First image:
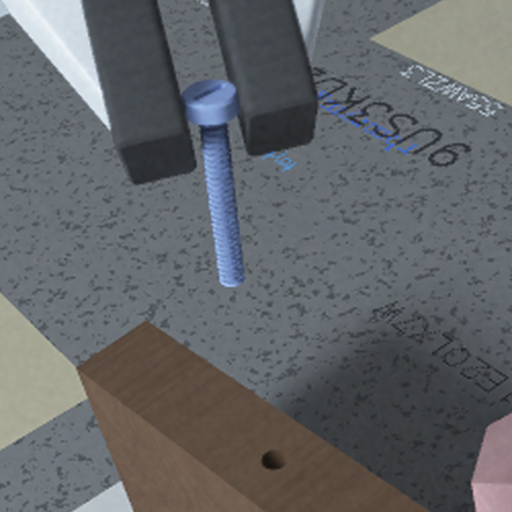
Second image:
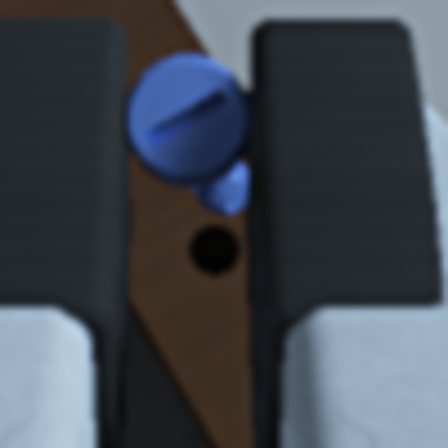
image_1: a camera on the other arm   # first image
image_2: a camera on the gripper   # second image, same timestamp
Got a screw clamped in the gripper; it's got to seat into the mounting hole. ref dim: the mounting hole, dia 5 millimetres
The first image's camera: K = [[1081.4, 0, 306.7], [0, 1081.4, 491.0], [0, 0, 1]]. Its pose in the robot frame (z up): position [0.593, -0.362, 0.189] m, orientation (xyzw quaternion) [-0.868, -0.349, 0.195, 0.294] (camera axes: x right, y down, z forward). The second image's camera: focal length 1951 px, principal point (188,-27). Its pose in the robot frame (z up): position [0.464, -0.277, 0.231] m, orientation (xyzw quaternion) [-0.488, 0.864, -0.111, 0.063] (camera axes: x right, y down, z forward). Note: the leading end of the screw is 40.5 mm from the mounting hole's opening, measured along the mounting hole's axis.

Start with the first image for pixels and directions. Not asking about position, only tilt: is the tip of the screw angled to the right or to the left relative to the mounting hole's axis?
left

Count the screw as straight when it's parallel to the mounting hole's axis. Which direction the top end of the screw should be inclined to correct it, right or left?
It should be inclined to the left.

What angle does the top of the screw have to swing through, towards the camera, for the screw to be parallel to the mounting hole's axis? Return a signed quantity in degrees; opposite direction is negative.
1
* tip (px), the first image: (232,279)
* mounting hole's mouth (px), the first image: (274,459)
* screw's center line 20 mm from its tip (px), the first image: (217,161)
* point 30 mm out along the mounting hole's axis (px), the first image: (245,332)
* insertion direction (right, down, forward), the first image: [0.13, 0.65, 0.75]
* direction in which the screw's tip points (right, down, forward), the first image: [0.05, 0.67, 0.74]
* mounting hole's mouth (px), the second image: (214,250)
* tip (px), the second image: (223,188)
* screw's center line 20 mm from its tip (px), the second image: (201,145)
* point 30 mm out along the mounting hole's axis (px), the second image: (219,206)
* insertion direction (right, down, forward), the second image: [0.00, 0.25, 0.97]
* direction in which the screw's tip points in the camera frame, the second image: [0.09, 0.25, 0.97]
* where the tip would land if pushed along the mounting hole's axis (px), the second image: (215,251)
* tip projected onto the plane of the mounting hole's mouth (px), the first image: (274,458)
